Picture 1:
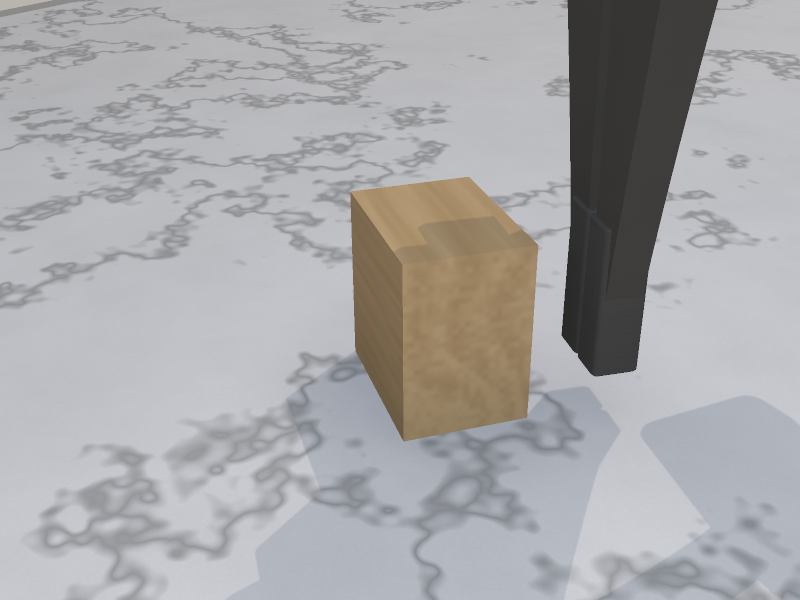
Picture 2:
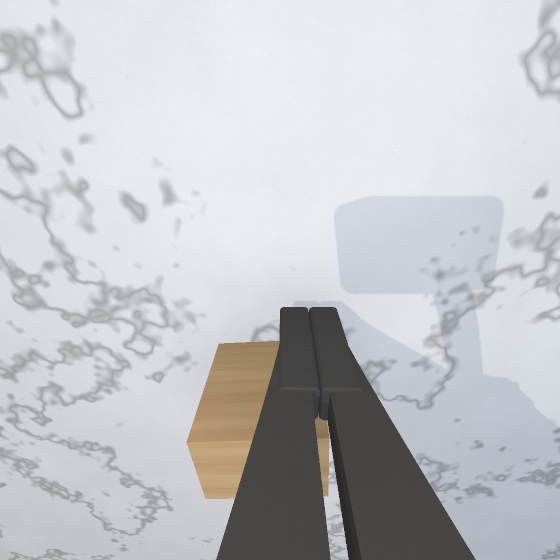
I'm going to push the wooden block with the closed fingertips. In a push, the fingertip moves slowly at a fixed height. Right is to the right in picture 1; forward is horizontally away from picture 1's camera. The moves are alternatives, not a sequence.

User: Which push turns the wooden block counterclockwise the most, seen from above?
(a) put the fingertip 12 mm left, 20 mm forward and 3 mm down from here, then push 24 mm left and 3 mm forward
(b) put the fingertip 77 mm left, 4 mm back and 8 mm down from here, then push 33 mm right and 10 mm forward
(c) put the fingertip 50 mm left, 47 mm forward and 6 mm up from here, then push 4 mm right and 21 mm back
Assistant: (a)
